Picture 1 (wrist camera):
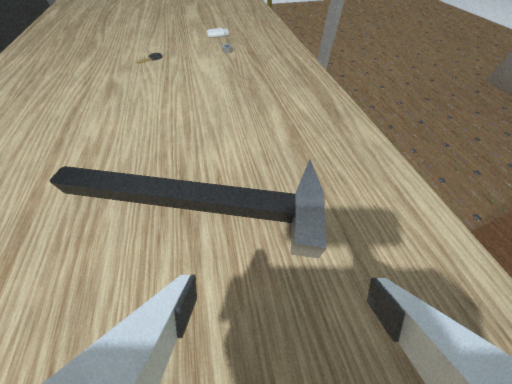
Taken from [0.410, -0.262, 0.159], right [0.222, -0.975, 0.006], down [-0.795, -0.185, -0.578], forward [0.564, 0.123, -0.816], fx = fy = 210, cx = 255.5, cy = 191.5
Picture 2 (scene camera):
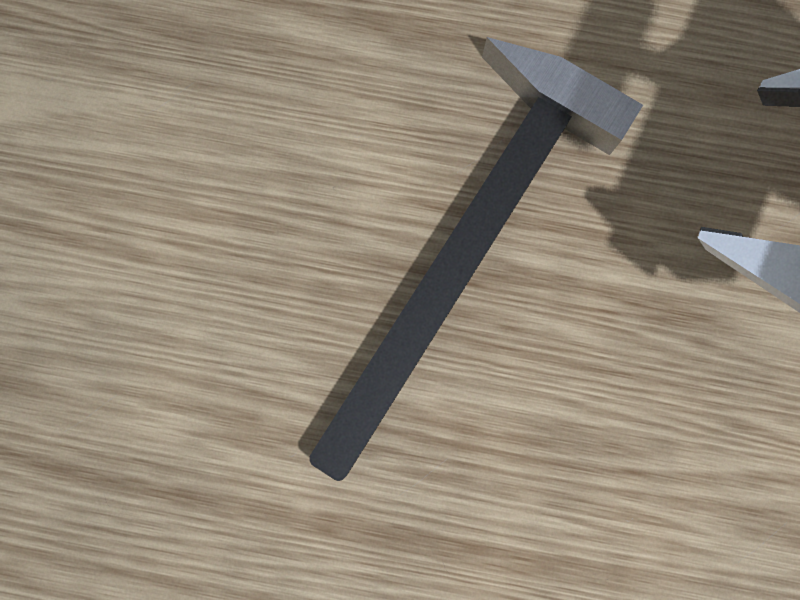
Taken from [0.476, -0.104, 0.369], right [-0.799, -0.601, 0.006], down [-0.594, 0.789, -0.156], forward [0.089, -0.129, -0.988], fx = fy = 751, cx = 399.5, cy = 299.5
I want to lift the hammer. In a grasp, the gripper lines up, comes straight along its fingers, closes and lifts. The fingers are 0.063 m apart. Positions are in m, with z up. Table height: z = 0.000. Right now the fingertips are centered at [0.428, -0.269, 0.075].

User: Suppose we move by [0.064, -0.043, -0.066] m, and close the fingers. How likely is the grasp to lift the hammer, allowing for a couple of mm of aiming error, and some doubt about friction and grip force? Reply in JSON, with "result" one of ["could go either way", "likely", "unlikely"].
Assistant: {"result": "unlikely"}

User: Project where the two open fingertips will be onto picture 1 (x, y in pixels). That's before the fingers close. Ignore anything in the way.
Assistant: [300, 230] and [382, 231]
